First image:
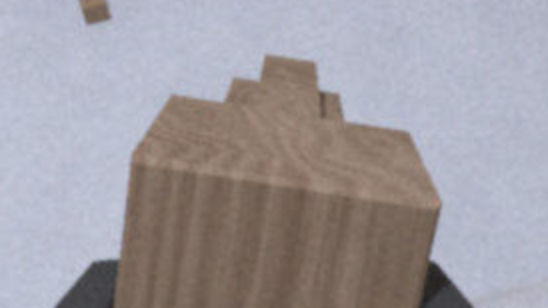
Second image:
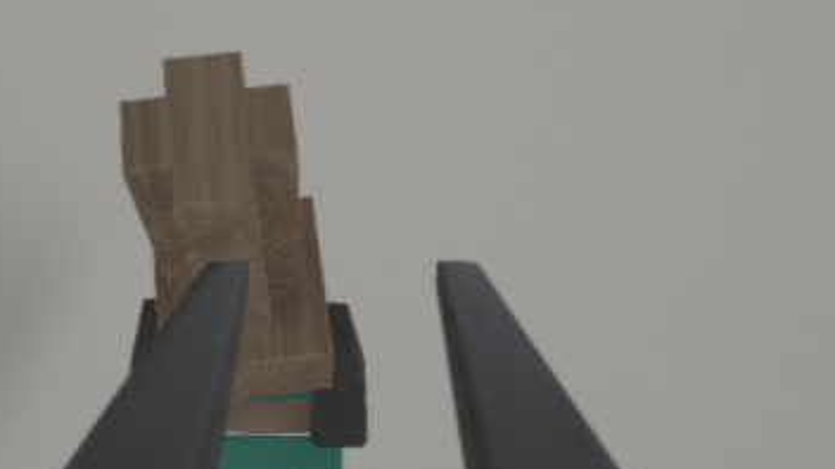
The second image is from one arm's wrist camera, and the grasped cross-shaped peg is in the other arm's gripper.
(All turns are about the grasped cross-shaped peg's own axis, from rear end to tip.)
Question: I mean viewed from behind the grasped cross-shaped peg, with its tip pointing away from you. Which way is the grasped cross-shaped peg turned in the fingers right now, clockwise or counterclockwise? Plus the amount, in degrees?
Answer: Clockwise, 8°
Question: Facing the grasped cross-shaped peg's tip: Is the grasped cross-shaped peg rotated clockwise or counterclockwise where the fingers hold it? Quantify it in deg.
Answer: Counterclockwise, 8°
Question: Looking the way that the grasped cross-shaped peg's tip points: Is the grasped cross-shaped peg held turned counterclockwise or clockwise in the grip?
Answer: Clockwise
